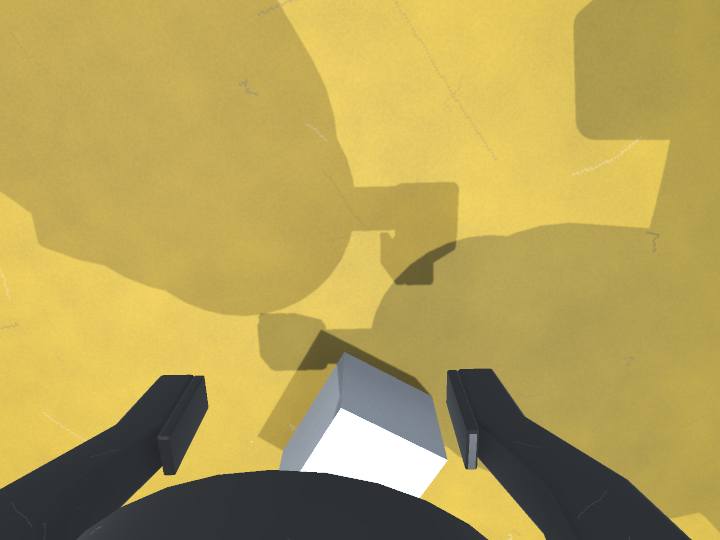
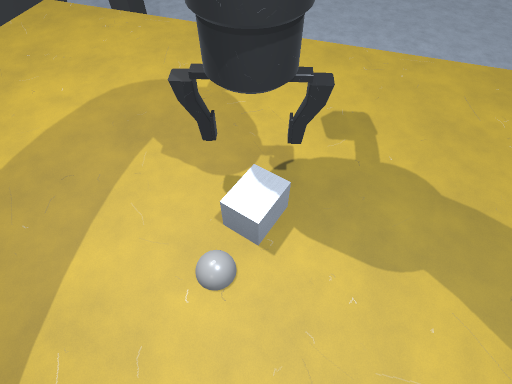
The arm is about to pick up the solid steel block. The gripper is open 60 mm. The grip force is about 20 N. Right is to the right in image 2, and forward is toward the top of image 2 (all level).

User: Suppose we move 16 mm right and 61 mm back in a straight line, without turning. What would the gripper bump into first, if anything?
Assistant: Nothing
